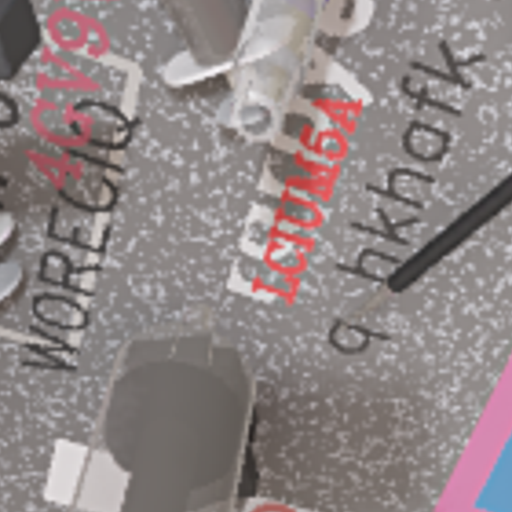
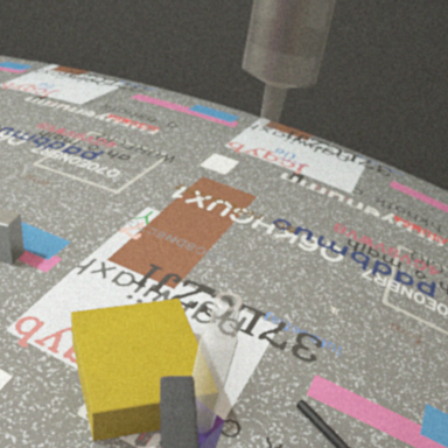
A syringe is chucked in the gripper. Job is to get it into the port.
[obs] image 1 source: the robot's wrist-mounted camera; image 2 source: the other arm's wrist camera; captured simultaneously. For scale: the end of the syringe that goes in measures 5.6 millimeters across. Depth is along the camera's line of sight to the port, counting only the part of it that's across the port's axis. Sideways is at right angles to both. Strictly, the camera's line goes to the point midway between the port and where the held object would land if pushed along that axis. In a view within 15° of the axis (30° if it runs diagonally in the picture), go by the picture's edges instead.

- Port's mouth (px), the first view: [256, 119]
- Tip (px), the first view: [201, 316]
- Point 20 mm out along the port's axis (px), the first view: [240, 174]
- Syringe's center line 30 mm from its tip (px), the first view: [168, 448]
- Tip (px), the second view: [267, 126]
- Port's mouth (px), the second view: [229, 300]
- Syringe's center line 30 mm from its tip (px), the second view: [290, 20]
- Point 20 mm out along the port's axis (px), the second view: [240, 253]
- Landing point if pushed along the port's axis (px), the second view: [227, 299]
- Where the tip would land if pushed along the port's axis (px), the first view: [258, 116]
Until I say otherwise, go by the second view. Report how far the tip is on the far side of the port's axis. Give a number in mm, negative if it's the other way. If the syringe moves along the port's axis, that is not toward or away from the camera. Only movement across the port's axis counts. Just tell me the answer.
0
